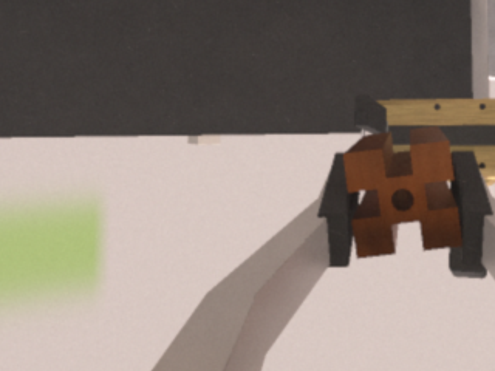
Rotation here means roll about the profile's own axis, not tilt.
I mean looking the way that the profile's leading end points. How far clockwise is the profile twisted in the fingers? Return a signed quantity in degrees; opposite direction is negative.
-7

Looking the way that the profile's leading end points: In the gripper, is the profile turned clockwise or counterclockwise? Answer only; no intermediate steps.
Counterclockwise
